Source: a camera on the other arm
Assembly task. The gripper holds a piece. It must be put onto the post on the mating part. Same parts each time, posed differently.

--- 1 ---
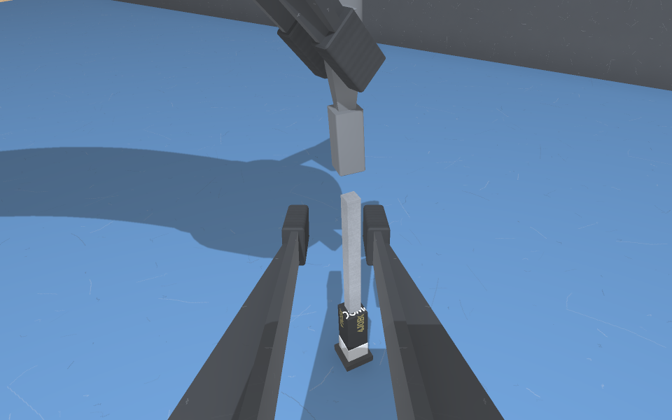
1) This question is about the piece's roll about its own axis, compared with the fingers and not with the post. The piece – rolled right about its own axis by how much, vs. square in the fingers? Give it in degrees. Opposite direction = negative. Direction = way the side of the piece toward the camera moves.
-21.4
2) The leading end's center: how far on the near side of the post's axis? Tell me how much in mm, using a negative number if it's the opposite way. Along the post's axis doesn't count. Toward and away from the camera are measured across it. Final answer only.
-1
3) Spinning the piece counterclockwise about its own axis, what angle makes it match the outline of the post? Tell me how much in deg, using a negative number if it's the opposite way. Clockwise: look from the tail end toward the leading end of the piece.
+6.8
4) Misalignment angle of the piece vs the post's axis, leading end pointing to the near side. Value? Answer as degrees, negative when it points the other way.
+1.8
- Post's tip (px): [350, 196]
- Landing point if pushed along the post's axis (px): [349, 194]

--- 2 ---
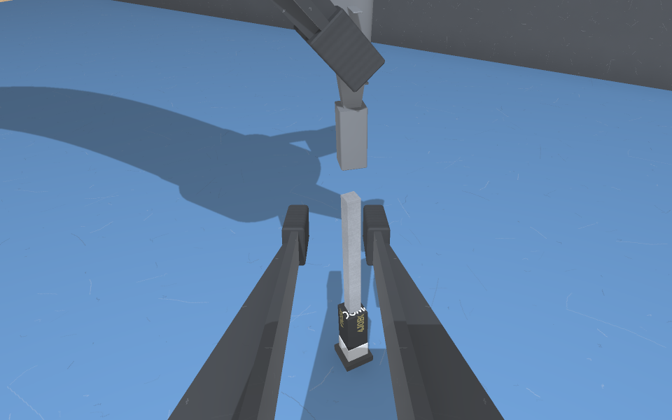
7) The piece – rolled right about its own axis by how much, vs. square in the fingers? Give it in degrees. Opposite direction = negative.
-6.2
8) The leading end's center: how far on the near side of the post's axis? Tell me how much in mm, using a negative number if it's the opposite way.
-7
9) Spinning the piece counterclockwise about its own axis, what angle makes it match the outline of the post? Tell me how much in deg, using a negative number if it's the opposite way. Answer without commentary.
+14.6
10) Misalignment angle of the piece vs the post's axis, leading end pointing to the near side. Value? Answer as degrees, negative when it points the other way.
0.0
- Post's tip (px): [350, 196]
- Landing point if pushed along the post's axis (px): [352, 187]

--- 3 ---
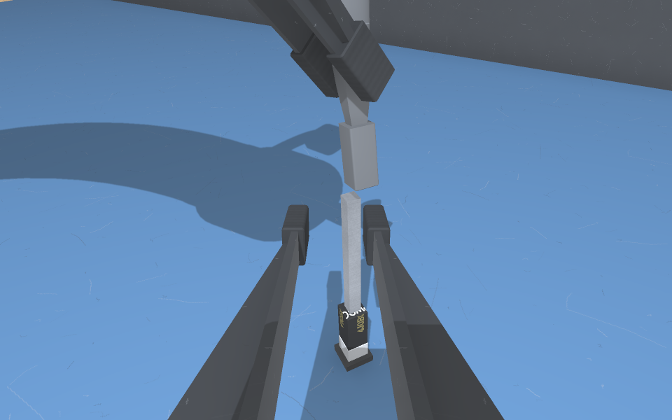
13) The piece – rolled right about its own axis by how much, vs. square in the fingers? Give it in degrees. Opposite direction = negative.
-19.4
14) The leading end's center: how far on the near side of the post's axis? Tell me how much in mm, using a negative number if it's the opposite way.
0
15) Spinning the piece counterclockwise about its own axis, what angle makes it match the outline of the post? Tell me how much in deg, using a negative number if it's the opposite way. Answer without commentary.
+0.4
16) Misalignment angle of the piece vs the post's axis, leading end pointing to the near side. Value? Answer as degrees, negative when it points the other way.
+9.6
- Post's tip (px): [350, 196]
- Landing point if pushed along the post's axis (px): [361, 197]

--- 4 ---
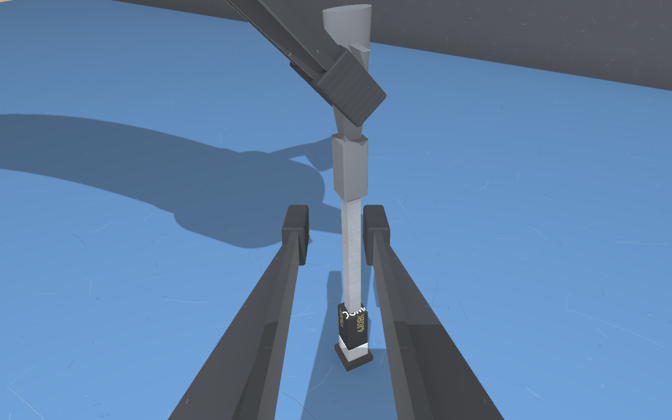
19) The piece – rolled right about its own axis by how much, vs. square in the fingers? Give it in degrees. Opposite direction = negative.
0.0
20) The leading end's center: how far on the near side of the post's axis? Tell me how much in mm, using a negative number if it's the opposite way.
0
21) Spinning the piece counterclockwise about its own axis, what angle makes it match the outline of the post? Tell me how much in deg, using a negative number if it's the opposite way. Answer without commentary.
0.0
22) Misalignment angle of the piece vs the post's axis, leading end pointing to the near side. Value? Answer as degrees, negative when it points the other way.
0.0
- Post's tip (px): [350, 196]
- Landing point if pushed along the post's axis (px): [350, 196]

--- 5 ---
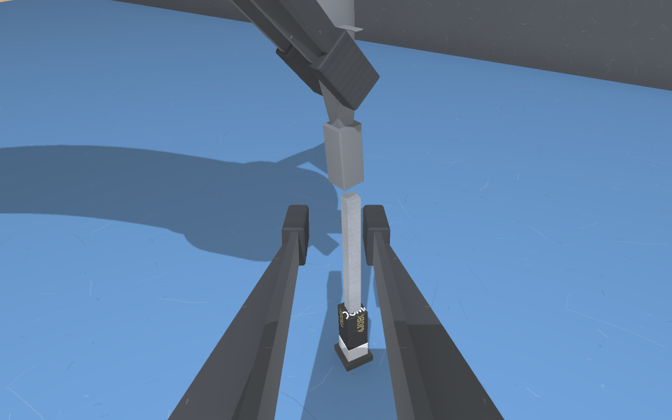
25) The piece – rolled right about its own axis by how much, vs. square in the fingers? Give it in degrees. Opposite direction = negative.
0.0
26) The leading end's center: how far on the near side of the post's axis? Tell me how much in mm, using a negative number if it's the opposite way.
0
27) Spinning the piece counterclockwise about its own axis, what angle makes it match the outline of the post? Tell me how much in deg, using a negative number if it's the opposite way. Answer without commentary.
-12.8
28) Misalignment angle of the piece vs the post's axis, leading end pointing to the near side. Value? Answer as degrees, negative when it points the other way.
+0.4
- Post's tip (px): [350, 196]
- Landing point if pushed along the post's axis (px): [346, 196]

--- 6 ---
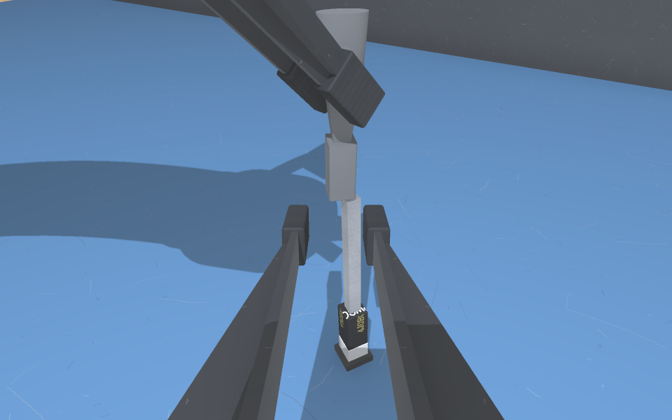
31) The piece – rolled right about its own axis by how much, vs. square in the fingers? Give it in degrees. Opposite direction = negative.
-31.6
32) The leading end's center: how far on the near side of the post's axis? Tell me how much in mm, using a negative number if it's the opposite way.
0
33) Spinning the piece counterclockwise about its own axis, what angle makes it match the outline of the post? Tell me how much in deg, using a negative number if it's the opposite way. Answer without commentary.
+15.0
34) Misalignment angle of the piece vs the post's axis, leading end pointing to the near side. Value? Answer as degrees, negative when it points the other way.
-1.0
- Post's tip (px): [350, 196]
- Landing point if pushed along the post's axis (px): [340, 196]

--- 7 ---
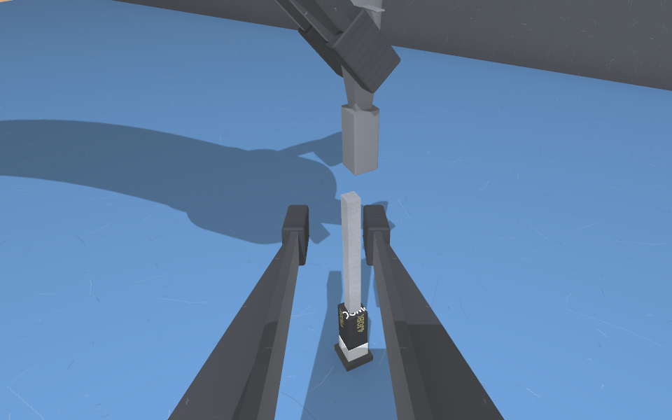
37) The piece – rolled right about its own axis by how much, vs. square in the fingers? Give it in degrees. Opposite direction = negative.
-2.3
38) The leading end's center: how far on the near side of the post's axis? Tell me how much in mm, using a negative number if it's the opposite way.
-2
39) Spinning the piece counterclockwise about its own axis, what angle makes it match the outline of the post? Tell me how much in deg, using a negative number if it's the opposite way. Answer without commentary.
-1.9
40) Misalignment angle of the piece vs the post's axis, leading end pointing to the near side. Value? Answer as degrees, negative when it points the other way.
0.0
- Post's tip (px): [350, 196]
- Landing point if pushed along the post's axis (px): [360, 193]
